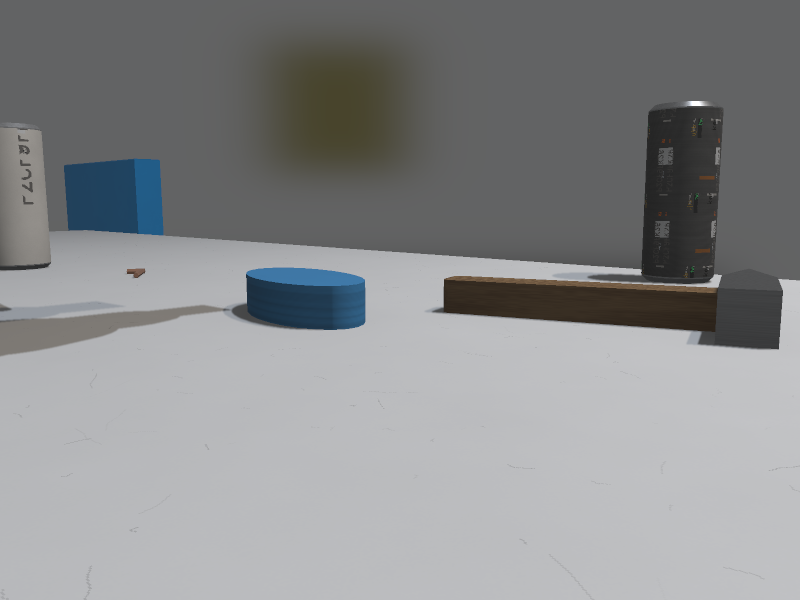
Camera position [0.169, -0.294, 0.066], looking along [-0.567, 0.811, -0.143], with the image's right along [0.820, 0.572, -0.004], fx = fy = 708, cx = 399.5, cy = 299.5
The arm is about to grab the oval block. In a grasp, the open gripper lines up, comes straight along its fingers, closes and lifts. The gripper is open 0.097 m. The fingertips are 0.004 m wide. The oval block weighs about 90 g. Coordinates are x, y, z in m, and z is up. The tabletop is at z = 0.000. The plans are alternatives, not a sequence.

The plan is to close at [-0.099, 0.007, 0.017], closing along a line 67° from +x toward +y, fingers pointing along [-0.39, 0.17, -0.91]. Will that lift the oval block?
Yes.

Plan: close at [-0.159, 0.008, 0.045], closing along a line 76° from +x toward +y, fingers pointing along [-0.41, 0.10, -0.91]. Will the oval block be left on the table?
Yes.

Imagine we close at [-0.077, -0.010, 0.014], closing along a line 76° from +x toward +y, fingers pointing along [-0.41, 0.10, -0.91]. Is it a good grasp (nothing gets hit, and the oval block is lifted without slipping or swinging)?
Yes.
